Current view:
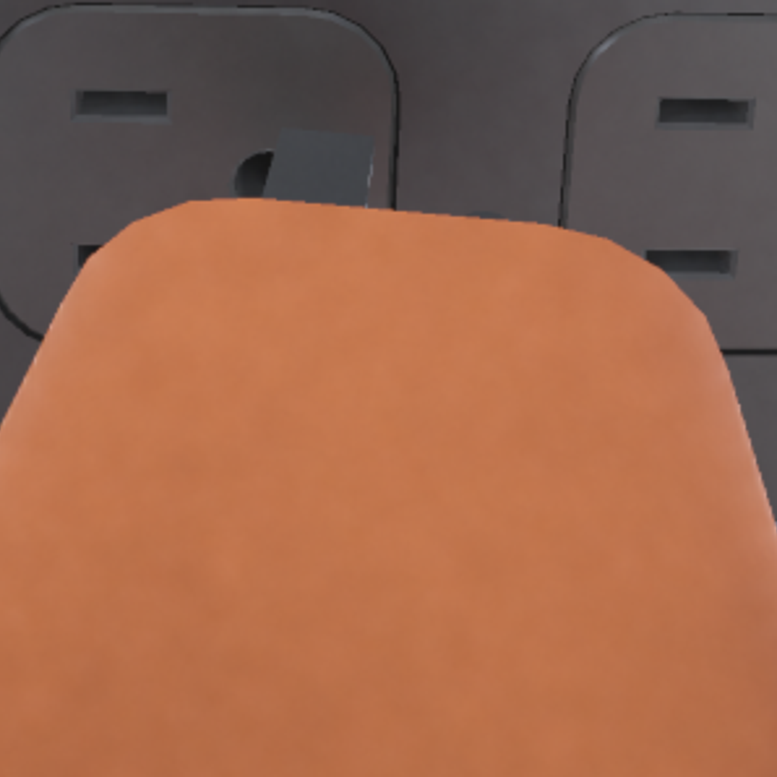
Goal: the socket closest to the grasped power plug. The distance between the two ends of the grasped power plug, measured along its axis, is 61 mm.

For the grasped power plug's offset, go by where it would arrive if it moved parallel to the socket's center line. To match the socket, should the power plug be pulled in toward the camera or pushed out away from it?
Pushed out
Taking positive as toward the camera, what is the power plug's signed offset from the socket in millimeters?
+1.4 mm
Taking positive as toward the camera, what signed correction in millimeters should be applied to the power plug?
-1.4 mm
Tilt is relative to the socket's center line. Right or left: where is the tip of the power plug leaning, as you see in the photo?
right
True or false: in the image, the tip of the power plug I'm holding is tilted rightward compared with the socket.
True
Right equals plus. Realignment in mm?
-14.8 mm
